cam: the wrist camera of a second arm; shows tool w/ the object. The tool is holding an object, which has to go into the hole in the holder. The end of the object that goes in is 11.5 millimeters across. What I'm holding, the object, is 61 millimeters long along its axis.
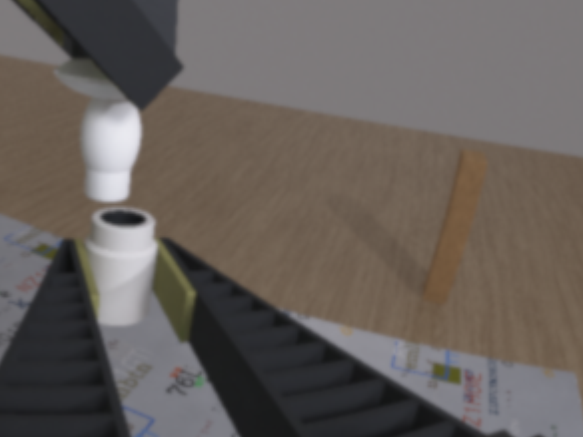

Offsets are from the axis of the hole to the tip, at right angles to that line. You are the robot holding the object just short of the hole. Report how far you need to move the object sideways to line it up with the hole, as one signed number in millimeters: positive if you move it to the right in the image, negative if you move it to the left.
+5 mm
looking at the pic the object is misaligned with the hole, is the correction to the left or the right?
to the right
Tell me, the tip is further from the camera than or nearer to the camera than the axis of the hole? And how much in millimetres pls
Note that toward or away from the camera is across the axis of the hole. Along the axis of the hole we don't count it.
Nearer, 9 mm
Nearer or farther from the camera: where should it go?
farther
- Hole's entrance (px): x=123, y=218
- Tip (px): x=106, y=194
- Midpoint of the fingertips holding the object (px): x=136, y=77
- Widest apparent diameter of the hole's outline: 42 px
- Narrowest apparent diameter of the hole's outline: 15 px
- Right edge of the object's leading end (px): x=127, y=195
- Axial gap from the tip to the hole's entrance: 10 mm
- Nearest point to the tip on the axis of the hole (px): x=126, y=185
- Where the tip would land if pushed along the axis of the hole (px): x=103, y=228
